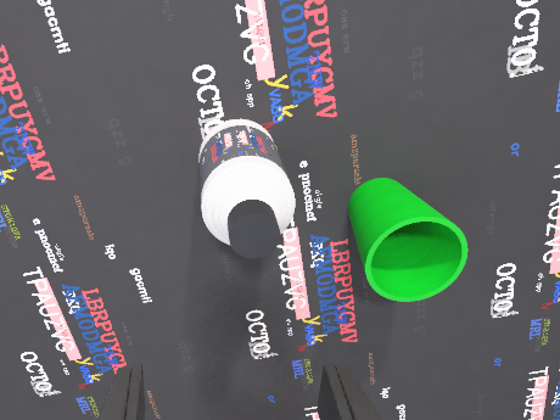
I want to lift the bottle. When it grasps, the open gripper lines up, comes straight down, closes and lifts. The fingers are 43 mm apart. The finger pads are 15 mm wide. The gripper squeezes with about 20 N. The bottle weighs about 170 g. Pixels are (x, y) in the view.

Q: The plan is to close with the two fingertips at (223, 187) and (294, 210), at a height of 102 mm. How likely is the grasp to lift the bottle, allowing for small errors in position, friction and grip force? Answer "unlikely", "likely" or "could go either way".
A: could go either way
